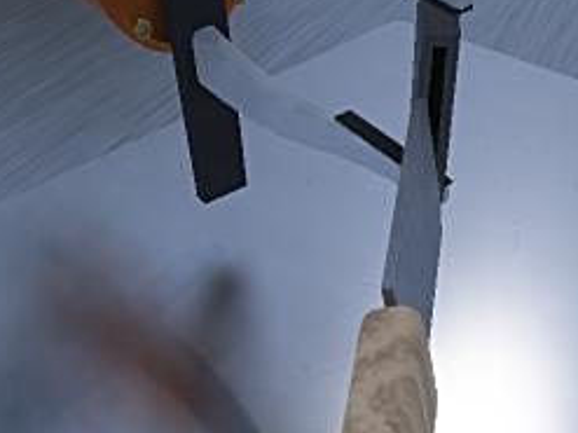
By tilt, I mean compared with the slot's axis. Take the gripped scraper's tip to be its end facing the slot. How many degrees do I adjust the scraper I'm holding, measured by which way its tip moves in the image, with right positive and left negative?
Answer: -5°
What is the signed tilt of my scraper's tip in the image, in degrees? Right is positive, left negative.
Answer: 5°
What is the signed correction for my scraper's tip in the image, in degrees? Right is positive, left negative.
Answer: -5°
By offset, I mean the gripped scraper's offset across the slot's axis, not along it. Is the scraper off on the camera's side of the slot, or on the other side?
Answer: the other side
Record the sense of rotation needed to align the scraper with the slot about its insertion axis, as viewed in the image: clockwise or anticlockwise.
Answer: clockwise
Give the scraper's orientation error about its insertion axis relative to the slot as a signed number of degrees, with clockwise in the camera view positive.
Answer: -14°
